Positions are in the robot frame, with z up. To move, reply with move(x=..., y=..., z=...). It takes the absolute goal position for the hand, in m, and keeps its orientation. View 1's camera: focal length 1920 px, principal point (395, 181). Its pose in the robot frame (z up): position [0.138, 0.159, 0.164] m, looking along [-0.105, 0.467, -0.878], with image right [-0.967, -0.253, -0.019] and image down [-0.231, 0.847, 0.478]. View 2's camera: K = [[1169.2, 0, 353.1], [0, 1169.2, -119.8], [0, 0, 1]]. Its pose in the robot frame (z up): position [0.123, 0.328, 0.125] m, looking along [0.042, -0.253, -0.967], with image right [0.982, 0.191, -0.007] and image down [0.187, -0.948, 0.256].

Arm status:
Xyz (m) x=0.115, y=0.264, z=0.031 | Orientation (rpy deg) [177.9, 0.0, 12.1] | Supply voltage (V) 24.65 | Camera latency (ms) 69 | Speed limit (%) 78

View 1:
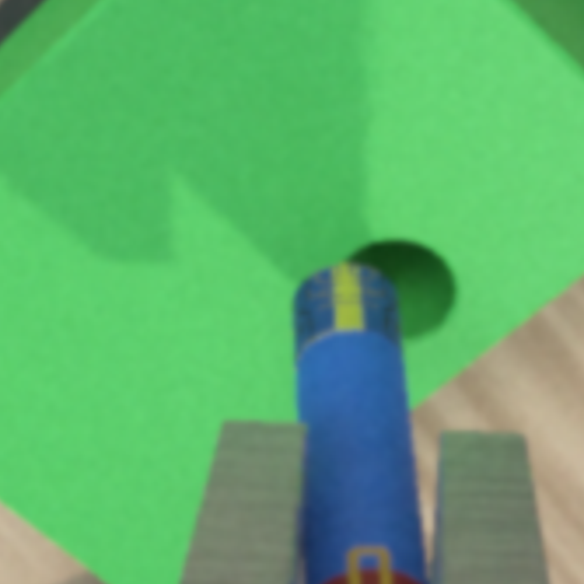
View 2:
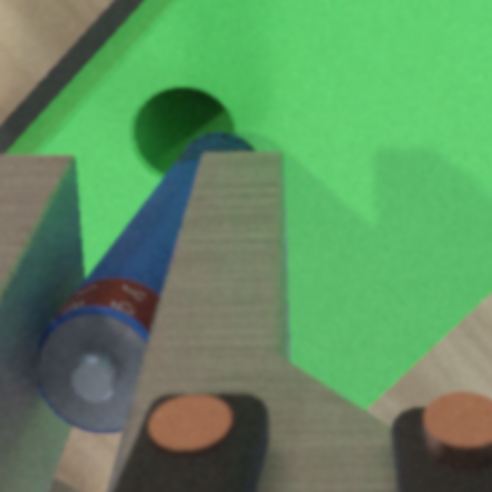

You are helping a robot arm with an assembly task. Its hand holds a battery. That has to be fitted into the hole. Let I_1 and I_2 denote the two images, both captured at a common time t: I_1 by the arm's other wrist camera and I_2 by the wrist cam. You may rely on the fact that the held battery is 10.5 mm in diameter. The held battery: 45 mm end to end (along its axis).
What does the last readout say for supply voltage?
24.65 V

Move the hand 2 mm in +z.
move(x=0.115, y=0.264, z=0.033)

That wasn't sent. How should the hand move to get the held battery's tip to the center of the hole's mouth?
move(x=0.110, y=0.265, z=0.025)
